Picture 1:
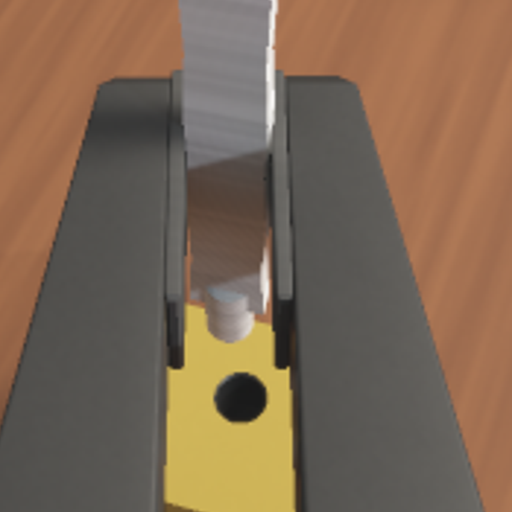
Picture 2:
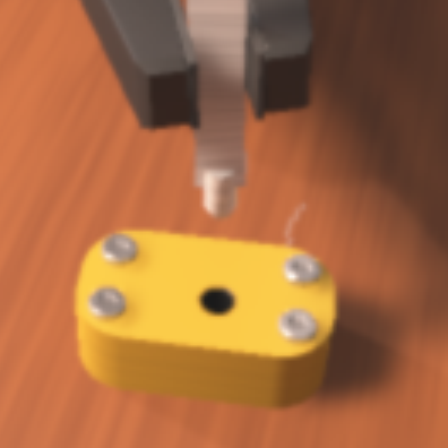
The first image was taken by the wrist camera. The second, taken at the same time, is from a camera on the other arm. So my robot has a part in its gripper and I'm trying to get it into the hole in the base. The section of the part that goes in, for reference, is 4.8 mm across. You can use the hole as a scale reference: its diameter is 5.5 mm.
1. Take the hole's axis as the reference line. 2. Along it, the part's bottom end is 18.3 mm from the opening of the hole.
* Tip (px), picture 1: (229, 330)
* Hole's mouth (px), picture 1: (240, 397)
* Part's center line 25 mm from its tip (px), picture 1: (228, 191)
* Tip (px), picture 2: (221, 212)
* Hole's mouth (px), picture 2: (217, 300)
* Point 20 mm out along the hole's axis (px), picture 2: (222, 214)
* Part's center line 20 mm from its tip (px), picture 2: (219, 113)
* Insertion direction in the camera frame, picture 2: [0.00, 0.73, 0.69]
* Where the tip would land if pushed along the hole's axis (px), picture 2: (216, 290)
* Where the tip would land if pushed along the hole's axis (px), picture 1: (239, 415)
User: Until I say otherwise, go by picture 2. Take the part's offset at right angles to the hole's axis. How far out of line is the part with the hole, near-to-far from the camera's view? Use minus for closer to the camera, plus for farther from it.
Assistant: +2.0 mm
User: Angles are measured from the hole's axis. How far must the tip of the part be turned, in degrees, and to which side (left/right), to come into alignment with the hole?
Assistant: 3 degrees, left
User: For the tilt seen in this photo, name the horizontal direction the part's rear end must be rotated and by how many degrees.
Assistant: Right, 3°
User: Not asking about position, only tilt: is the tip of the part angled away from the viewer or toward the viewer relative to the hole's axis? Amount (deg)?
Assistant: 1° away
